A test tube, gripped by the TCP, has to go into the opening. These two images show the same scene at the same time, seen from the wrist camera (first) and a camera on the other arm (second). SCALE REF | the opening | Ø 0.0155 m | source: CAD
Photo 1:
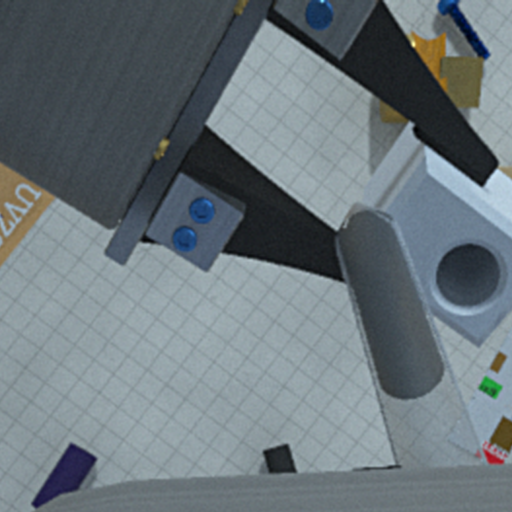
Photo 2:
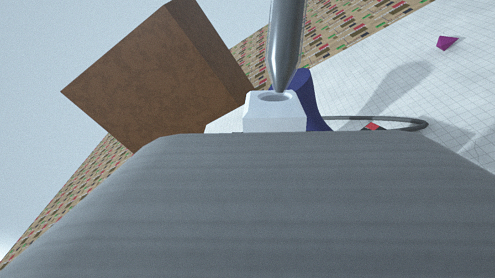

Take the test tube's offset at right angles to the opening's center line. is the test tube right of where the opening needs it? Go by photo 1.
no

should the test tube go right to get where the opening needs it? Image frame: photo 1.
yes

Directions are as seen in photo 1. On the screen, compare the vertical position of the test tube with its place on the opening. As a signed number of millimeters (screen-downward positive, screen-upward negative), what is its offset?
-18 mm

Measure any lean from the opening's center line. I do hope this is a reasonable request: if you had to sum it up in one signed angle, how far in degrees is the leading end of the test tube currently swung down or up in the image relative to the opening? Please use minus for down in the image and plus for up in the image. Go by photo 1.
+17°

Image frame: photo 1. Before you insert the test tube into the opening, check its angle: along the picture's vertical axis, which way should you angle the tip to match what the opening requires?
Down

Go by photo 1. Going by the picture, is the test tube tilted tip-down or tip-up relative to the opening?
tip-up

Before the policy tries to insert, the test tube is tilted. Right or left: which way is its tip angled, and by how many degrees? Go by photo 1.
Left, 12 degrees
